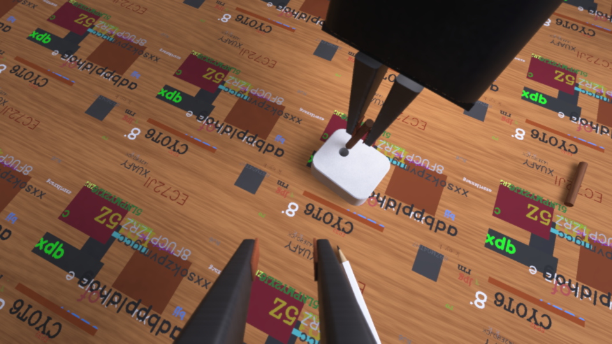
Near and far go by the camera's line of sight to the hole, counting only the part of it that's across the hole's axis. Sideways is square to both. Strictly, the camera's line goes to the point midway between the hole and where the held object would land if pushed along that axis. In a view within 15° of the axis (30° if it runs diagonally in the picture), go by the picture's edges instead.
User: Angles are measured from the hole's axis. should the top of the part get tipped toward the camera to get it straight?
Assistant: no
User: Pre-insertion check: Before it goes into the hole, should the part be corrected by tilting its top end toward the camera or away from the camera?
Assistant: Its top end should be tilted 3° away from the camera.
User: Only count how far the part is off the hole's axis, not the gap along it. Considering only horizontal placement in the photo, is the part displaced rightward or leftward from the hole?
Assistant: It's displaced rightward.
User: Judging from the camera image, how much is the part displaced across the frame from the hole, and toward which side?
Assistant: 2.2 mm toward the right
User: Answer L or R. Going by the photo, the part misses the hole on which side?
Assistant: R
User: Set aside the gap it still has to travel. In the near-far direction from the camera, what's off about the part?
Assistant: It's too far from the camera.
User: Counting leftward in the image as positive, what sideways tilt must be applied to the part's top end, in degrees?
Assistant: 10°
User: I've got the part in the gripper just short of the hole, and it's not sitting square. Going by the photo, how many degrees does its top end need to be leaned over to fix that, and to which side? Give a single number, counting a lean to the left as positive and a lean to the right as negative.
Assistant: 10°
